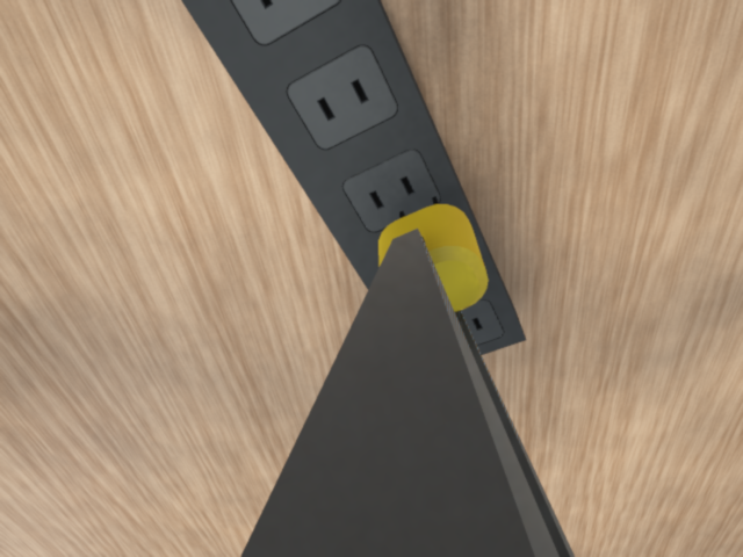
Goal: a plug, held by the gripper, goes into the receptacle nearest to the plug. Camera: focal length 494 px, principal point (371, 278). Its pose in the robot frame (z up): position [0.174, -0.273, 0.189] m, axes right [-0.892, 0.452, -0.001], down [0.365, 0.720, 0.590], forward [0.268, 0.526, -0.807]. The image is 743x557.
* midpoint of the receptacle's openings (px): (392, 193)
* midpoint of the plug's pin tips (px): (420, 210)
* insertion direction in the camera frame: [0.00, -0.59, 0.81]
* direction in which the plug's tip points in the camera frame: [0.00, -0.59, 0.81]
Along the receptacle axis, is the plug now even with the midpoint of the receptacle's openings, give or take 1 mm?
no
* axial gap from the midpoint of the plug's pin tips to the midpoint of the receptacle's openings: 8.9 mm
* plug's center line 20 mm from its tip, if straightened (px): (425, 240)
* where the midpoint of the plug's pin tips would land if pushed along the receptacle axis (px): (418, 199)
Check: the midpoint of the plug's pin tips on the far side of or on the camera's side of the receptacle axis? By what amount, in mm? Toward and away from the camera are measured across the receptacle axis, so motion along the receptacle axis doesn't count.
far side, 3.9 mm
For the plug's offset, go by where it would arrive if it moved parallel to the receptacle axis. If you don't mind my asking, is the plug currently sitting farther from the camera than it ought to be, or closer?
farther
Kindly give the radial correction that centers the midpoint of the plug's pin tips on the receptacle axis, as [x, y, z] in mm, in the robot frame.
[7.9, -6.8, 0.0]
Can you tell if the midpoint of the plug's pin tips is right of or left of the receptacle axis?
right
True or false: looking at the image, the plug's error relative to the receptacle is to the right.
True
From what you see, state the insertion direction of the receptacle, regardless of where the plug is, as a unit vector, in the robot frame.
[0.00, 0.00, -1.00]
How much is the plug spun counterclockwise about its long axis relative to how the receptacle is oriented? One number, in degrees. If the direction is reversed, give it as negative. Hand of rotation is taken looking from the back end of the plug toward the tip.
0
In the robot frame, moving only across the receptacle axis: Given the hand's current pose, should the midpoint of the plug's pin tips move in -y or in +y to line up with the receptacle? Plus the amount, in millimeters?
-y, 6.8 mm
